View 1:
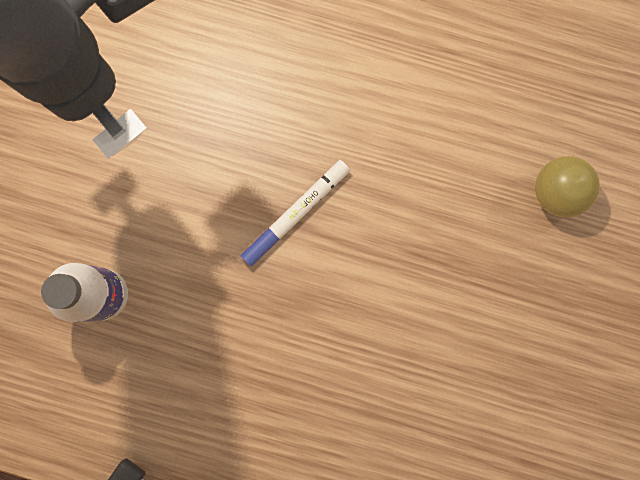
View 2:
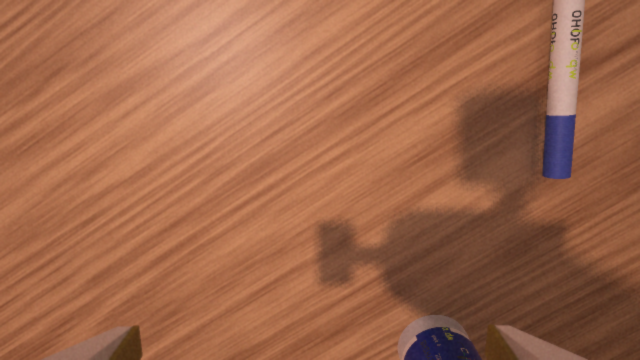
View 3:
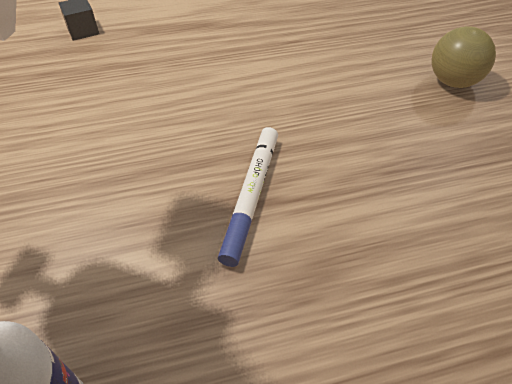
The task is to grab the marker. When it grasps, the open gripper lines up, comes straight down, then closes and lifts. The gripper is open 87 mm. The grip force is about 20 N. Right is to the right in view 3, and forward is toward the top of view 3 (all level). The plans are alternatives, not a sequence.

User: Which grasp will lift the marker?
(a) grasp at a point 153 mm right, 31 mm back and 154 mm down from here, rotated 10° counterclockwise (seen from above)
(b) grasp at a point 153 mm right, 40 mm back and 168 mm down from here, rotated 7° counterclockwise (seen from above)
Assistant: (b)

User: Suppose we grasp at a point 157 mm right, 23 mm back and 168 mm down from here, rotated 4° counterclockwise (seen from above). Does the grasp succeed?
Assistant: Yes

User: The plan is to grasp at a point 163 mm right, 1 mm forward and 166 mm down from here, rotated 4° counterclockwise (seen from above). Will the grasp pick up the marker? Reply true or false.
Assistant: true

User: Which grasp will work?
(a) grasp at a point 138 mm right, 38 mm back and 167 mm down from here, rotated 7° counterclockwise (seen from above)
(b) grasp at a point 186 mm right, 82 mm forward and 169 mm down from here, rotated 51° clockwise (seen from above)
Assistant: (a)

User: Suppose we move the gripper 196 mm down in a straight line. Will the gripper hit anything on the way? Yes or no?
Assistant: Yes

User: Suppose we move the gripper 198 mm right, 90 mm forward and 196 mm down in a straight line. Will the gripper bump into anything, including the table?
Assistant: Yes
